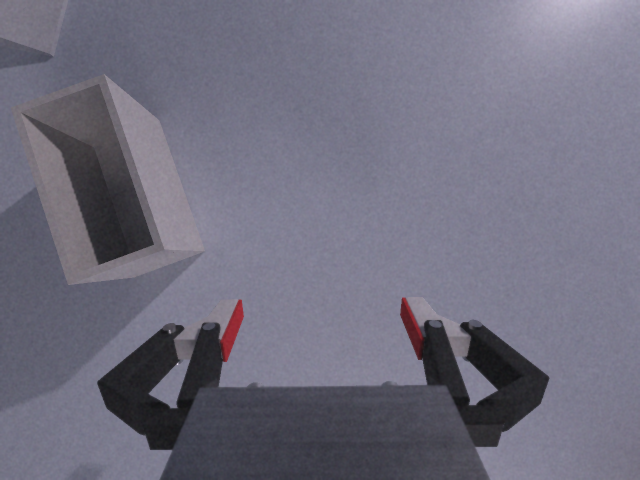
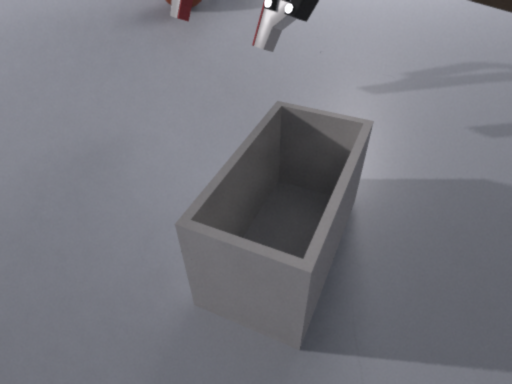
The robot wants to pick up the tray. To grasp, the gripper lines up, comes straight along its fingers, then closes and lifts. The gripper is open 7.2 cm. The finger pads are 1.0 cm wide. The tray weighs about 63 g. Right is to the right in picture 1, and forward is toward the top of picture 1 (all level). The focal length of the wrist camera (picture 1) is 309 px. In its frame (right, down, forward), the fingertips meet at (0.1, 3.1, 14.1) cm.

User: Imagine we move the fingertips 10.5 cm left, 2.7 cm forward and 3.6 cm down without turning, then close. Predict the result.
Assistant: It's held firmly, and lifts cleanly.

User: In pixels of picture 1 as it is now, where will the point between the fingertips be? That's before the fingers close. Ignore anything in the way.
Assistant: (140, 249)

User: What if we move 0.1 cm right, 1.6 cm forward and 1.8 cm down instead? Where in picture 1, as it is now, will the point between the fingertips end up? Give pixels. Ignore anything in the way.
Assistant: (323, 271)

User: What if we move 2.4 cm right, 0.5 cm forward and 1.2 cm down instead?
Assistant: (369, 292)

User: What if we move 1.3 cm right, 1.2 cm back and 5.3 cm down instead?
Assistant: (341, 312)

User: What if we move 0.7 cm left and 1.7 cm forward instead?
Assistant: (306, 270)
